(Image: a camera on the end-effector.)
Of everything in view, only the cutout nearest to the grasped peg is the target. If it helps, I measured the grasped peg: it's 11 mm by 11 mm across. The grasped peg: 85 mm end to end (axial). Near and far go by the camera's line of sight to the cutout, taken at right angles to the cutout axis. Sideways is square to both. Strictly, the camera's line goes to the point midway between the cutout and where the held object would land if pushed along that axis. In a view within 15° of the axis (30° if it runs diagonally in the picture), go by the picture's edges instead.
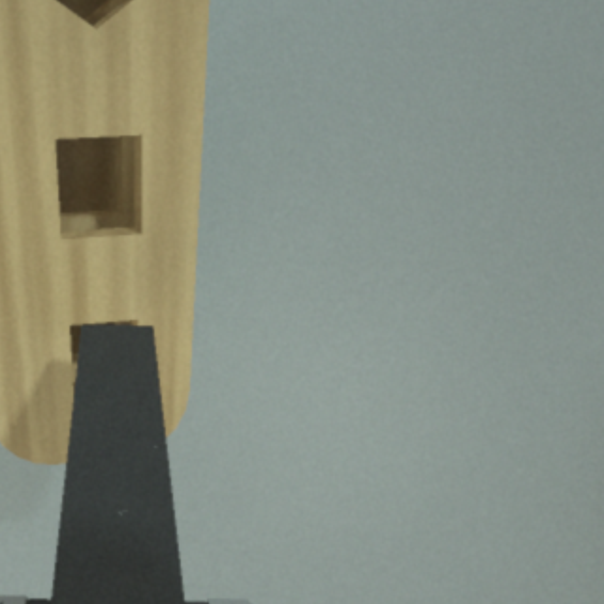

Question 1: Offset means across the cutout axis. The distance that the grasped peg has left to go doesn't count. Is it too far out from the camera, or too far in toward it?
Too far in toward the camera, 3.6 mm.
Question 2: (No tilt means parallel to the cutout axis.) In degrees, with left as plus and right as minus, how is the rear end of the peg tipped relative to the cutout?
+10°
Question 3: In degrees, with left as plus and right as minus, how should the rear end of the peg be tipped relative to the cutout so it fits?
-10°
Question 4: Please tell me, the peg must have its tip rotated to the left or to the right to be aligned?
To the left.
